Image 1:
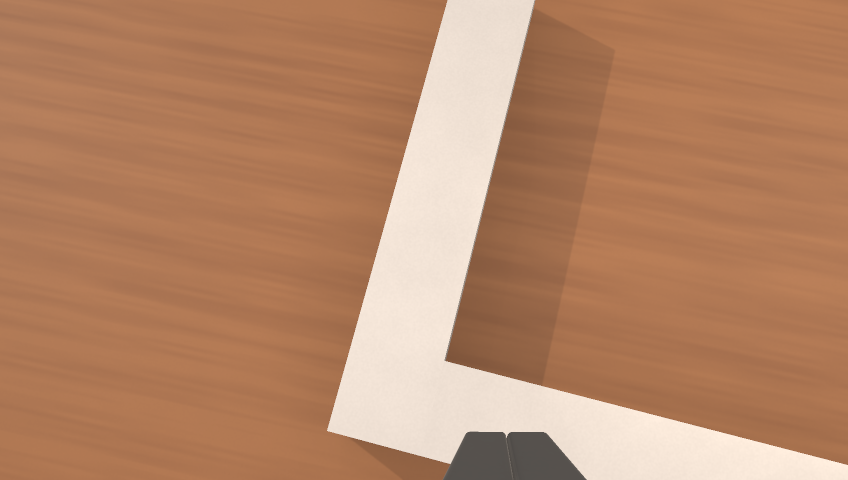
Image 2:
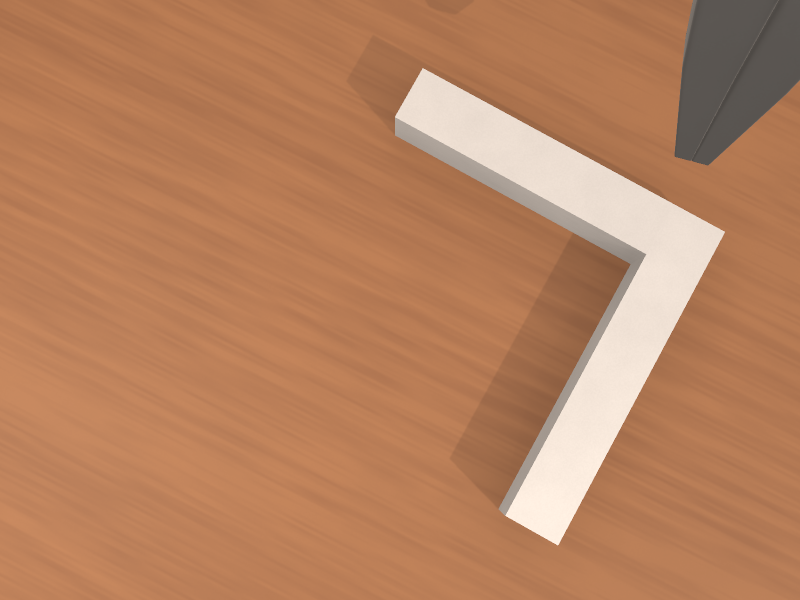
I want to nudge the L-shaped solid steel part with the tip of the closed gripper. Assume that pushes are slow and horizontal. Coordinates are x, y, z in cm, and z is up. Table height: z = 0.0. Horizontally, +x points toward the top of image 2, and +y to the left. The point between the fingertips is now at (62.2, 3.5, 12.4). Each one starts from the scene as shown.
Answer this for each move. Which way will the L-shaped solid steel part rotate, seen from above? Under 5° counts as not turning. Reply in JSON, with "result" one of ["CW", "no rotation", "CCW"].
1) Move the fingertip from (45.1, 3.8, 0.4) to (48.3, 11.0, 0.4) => {"result": "CW"}
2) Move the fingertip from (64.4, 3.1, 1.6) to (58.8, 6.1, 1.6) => {"result": "no rotation"}
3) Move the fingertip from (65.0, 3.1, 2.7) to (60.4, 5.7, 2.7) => {"result": "no rotation"}
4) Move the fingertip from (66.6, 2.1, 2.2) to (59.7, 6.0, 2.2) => {"result": "no rotation"}
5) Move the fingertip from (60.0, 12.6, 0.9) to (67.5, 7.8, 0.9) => {"result": "CW"}
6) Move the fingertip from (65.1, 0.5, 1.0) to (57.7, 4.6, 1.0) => {"result": "CW"}
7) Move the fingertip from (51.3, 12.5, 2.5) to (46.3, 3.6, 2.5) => {"result": "CCW"}
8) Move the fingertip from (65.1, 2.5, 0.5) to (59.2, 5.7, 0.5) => {"result": "no rotation"}
